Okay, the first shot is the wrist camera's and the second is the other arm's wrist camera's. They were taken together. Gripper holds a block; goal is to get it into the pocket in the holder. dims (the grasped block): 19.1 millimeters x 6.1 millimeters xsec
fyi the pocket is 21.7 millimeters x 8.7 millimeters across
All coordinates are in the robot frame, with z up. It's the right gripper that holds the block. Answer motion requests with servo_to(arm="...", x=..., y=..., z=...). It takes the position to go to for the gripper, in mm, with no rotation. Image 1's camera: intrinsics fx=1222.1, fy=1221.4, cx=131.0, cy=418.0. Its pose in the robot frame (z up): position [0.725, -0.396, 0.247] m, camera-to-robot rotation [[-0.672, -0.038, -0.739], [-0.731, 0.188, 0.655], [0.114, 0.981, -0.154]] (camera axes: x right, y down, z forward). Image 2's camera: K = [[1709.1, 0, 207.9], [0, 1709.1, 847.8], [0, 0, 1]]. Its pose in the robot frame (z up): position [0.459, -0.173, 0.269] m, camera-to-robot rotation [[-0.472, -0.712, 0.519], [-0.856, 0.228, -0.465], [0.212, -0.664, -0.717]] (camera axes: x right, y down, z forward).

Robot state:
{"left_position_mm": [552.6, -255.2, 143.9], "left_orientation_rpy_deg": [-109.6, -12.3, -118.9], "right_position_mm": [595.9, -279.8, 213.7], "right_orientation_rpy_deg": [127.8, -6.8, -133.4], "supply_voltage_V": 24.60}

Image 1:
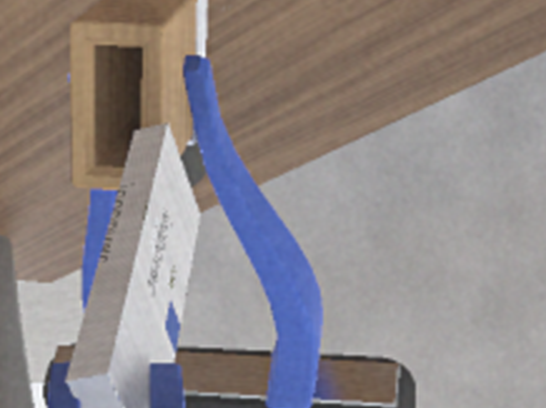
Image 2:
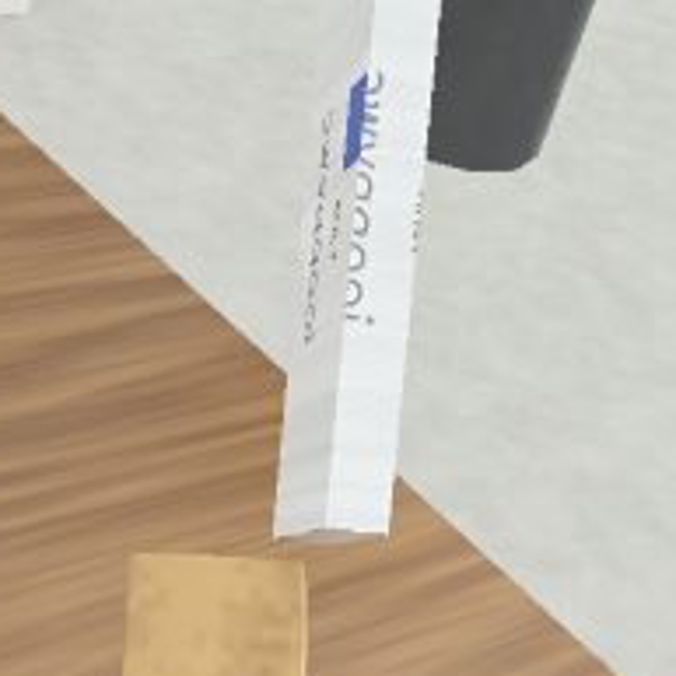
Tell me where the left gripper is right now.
[552.6, -255.2, 143.9]
